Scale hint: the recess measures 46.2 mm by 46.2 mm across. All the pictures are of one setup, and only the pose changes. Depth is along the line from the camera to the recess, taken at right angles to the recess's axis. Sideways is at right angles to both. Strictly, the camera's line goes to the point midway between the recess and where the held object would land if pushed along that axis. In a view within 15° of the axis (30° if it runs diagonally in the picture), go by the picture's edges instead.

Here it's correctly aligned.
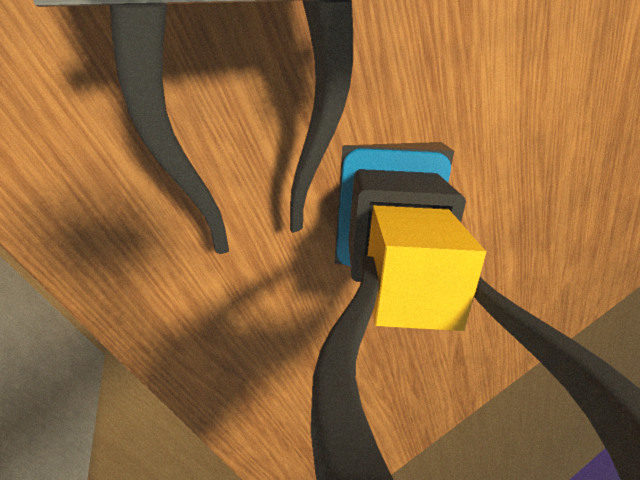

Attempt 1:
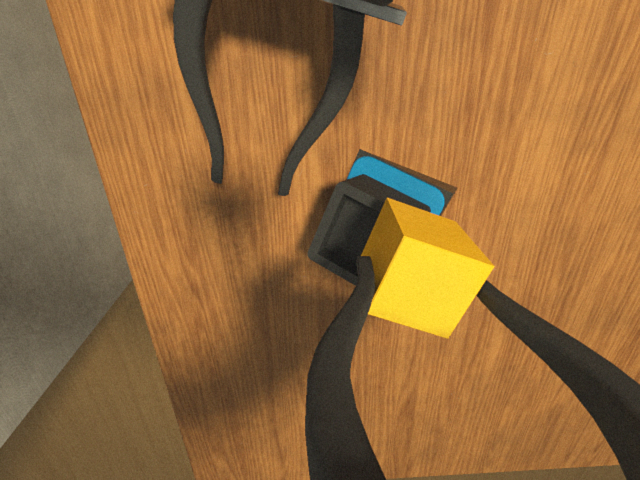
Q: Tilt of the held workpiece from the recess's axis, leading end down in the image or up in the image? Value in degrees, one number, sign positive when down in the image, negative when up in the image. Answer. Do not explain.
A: -8
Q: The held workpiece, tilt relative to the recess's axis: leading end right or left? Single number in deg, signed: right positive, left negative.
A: -20
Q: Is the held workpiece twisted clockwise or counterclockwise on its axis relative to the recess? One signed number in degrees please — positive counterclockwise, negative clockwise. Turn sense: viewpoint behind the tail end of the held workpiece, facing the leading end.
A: 3
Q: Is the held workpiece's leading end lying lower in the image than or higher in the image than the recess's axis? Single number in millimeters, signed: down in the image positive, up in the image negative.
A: -5.9
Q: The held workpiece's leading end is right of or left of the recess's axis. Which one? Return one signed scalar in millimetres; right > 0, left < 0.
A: 29.2
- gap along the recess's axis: 7.8 mm

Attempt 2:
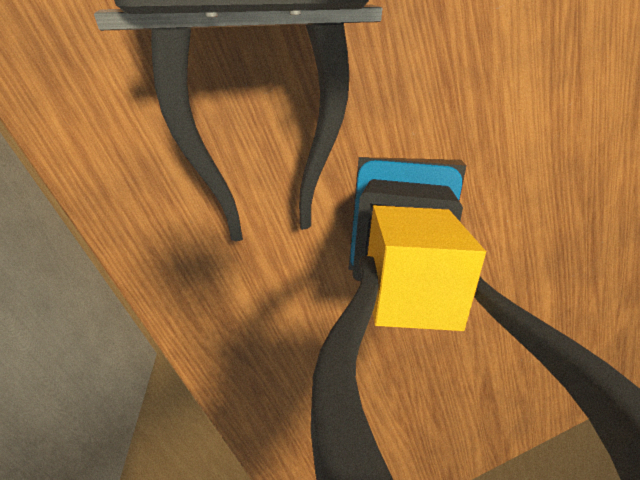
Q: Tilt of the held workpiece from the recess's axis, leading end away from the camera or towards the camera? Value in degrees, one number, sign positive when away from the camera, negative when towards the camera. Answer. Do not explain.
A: -6
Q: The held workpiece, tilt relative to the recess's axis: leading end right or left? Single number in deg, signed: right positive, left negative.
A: -10
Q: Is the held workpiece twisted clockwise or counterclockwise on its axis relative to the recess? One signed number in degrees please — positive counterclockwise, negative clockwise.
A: 0
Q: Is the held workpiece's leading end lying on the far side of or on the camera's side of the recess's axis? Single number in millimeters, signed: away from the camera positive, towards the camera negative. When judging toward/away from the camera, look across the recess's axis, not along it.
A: -5.0
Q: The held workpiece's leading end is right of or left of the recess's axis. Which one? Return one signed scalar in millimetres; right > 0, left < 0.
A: 0.9
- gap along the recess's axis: 9.2 mm

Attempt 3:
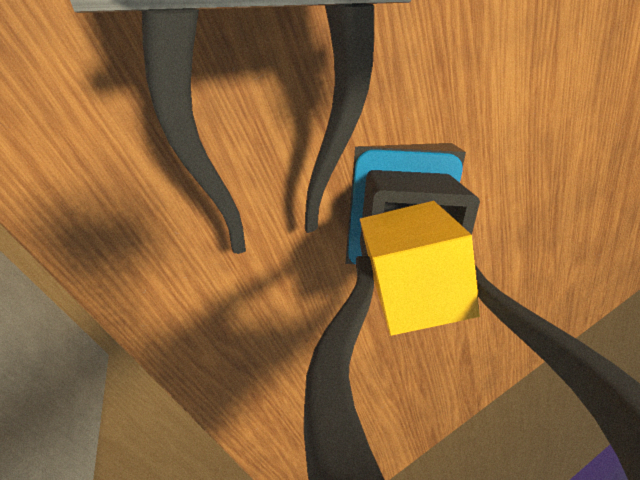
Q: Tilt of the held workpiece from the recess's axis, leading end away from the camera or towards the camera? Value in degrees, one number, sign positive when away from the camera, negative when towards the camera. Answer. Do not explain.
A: 1
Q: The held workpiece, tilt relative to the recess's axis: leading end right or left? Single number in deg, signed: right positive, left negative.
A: -3
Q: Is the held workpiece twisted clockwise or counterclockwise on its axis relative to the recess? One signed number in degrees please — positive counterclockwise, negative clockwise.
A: 17
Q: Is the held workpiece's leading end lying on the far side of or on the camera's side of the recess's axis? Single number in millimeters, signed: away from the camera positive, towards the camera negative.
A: -5.0
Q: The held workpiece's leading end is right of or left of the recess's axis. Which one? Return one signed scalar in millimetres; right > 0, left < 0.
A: -9.2
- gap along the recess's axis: 2.8 mm
